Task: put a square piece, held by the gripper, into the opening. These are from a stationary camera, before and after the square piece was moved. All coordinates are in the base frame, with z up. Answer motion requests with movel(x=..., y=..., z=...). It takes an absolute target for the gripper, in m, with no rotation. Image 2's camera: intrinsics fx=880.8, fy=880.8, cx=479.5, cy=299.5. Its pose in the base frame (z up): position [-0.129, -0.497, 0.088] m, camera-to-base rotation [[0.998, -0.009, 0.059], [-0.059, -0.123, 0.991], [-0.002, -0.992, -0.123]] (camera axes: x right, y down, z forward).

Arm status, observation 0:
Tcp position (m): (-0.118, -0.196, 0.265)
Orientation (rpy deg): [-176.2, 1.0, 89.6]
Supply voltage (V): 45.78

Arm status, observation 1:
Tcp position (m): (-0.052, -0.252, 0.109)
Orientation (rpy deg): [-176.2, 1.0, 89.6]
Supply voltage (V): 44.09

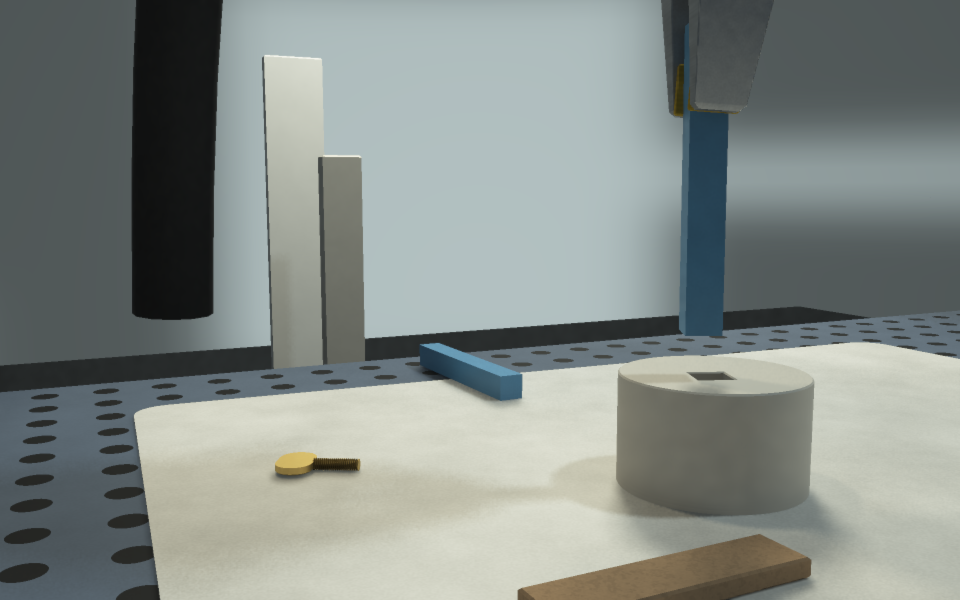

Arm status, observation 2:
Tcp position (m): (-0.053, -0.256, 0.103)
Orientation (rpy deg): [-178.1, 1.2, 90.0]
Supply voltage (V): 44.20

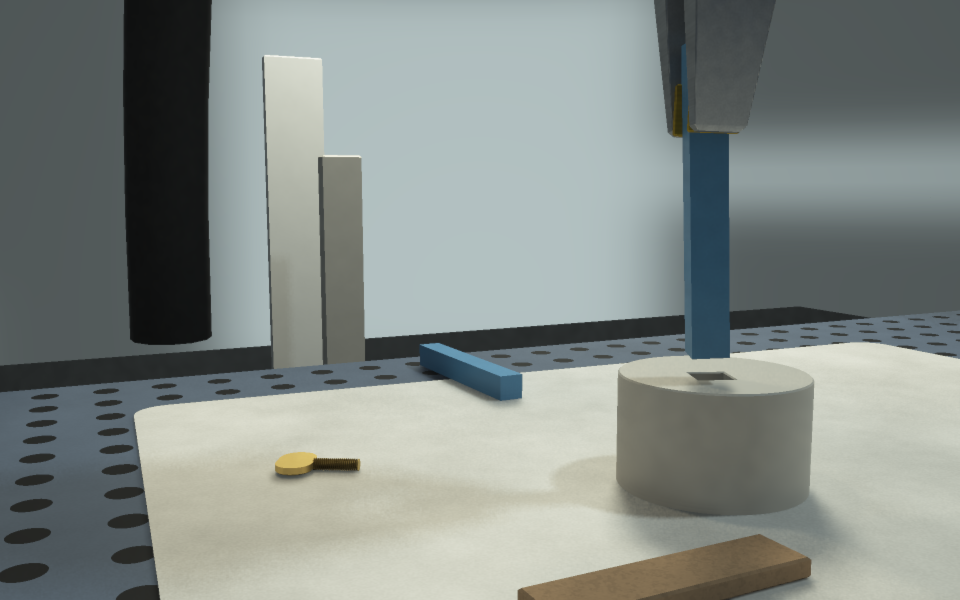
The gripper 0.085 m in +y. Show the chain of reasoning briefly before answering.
Now at (-0.053, -0.256, 0.103)
Move by (0.000, 0.085, 0.000)
x: -0.053 + 0.000 = -0.053
y: -0.256 + 0.085 = -0.171
z: 0.103 + 0.000 = 0.103
Final answer: movel(x=-0.053, y=-0.171, z=0.103)

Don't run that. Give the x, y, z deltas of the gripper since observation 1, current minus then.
(-0.001, -0.004, -0.006)
